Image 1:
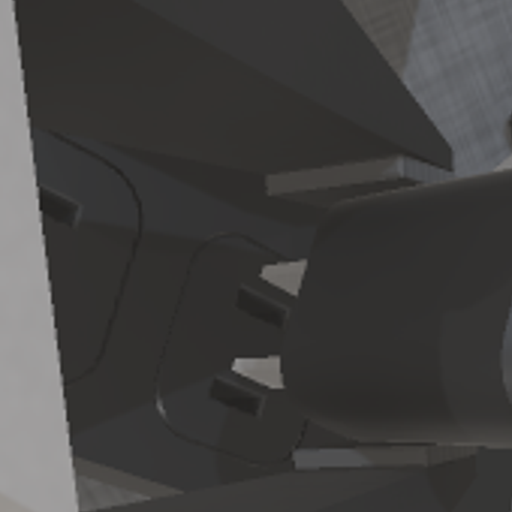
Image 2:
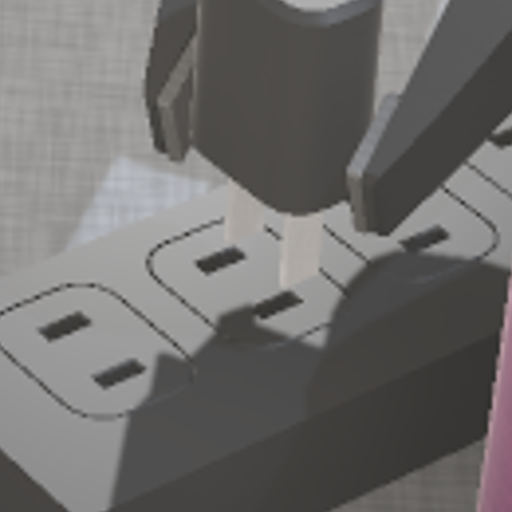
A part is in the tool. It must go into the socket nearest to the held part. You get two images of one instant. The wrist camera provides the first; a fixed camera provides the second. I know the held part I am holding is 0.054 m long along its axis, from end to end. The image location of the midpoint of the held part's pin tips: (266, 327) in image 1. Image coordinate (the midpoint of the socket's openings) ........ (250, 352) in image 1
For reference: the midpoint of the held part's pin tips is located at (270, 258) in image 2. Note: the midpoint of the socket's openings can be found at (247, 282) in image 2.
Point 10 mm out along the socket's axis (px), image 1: (293, 348)
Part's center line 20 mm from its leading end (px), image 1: (366, 320)
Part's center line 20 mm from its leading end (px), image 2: (278, 151)
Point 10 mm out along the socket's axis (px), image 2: (253, 229)
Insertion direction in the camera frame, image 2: [-0.02, 0.87, 0.50]
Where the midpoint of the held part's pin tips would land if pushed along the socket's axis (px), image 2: (267, 286)
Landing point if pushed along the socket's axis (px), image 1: (243, 330)
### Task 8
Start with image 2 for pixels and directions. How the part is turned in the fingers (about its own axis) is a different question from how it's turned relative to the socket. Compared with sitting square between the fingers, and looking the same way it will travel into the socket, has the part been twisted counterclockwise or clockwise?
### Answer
clockwise
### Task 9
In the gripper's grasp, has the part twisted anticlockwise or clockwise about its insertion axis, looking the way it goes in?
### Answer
Clockwise
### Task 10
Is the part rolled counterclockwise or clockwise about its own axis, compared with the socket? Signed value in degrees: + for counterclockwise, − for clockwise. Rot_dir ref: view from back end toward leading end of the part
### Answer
-1
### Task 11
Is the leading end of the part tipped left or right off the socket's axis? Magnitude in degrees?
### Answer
2° right
